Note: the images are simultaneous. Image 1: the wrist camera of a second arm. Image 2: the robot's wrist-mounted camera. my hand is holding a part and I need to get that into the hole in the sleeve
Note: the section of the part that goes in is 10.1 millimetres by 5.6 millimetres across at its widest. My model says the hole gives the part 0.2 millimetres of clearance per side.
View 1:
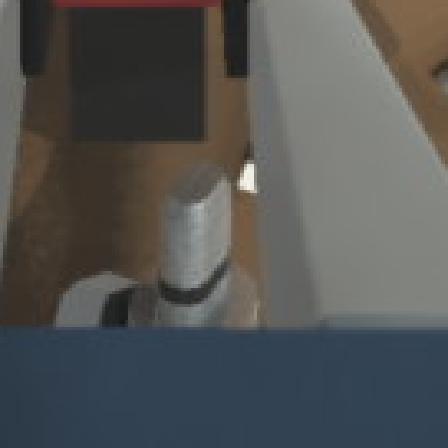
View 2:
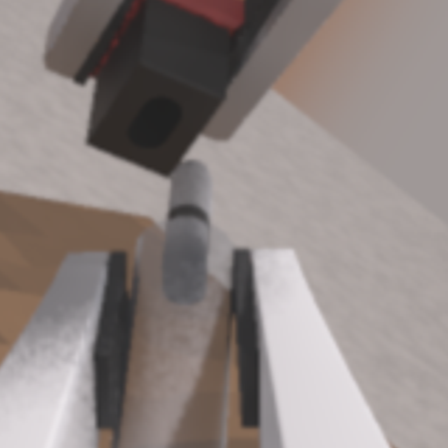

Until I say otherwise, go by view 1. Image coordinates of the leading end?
[196, 182]
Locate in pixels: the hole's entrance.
[140, 92]
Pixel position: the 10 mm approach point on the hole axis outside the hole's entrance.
[141, 172]
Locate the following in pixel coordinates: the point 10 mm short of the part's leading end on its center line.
[194, 259]
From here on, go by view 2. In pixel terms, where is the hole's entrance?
[154, 123]
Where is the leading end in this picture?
[193, 180]
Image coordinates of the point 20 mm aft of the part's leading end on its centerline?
[183, 288]
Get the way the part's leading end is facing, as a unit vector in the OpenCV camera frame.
[0.06, -0.59, 0.81]
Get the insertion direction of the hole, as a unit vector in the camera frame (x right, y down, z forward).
[0.05, -0.59, 0.80]
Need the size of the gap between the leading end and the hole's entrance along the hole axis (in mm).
10
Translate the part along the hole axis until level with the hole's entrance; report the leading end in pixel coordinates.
[196, 131]
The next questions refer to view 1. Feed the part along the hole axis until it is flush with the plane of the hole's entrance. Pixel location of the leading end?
[196, 101]
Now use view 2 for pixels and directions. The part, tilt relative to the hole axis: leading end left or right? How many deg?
1° right
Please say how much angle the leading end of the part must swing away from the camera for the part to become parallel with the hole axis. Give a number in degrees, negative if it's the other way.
0
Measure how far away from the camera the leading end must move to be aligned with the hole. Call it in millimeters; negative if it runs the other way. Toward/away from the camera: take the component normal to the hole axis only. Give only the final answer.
-1
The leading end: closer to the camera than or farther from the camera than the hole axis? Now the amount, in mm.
1 mm farther
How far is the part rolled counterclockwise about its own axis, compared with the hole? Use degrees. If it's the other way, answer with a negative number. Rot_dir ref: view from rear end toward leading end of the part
29
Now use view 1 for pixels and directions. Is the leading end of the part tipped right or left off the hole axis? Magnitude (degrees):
1° right
